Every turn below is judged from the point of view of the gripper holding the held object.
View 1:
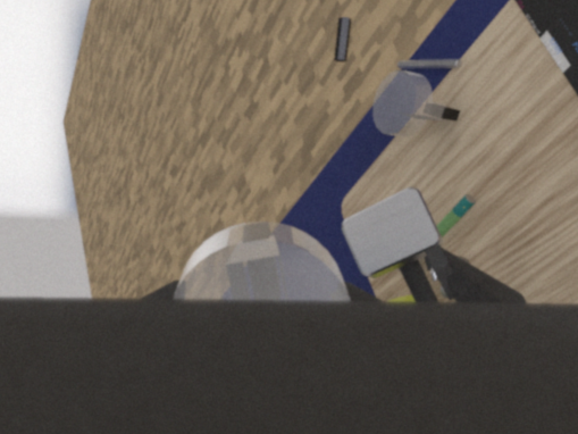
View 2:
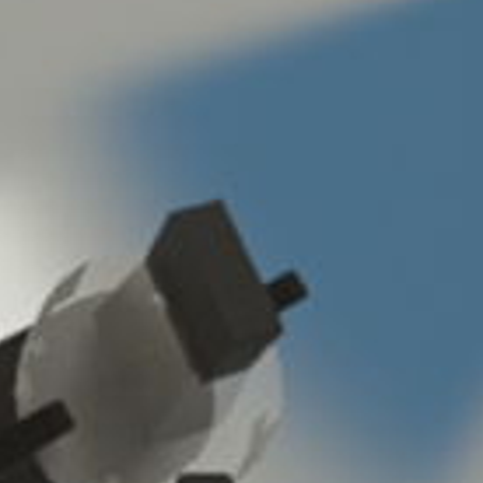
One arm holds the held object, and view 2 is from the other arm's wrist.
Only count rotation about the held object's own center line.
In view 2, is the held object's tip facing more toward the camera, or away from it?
Toward
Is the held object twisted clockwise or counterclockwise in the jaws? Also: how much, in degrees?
Counterclockwise, 11 degrees
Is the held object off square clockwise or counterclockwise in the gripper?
Counterclockwise
